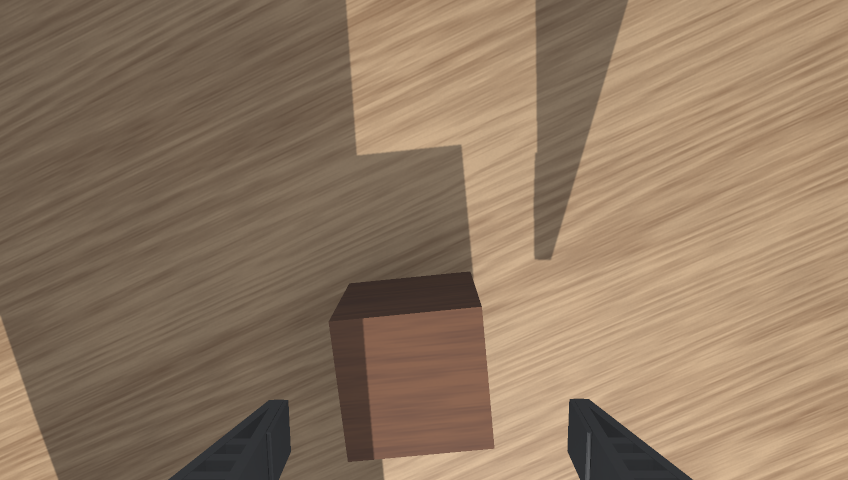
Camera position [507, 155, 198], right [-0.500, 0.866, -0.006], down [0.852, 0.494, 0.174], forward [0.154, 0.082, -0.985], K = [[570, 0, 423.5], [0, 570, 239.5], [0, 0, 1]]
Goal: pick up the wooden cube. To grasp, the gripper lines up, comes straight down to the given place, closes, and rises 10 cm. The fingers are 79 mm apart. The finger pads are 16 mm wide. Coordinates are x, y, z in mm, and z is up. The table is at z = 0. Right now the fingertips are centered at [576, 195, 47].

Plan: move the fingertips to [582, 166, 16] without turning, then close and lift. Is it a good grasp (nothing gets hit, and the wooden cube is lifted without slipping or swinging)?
No.

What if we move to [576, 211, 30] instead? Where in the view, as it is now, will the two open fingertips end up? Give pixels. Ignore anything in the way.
[348, 422] and [597, 421]

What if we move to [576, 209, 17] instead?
[347, 400] and [581, 400]

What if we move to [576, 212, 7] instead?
[359, 392] and [581, 391]
